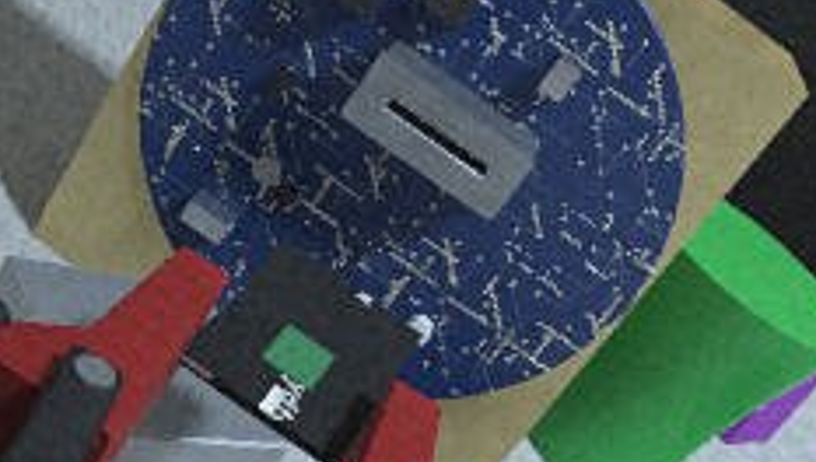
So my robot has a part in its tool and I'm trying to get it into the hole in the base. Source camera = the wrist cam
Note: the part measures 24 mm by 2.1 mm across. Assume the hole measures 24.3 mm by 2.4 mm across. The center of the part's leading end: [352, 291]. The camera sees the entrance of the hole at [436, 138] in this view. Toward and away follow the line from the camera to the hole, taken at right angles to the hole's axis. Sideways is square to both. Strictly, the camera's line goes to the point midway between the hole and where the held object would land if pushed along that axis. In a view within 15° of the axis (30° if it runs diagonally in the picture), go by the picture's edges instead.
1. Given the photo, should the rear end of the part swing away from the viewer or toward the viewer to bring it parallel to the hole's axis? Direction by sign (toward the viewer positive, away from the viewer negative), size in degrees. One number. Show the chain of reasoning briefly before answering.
If it were straight, the part would be seen about 27° from end-on
It's seen about 37° from end-on
Its rear end leans 37 - 27 = 10° away from the viewer, so its leading end points toward the viewer
Answer: 10
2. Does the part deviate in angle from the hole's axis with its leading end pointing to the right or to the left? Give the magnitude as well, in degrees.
Right, 6 deg
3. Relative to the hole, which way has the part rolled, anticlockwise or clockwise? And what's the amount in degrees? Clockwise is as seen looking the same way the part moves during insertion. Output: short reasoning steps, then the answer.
Across its leading end, its midline runs from [285, 243] to [421, 339]
Matched to the hole, that would run from [286, 240] to [419, 341]
So it's rolled about 3° anticlockwise
Answer: Anticlockwise, 3 deg
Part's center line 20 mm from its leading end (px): [295, 362]
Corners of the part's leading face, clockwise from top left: [287, 238], [424, 334], [417, 344], [282, 248]
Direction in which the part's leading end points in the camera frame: [0.15, -0.43, 0.89]
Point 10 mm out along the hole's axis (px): [428, 152]
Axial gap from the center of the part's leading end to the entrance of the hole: 79.6 mm
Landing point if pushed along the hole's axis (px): [440, 134]
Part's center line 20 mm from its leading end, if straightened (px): [319, 352]
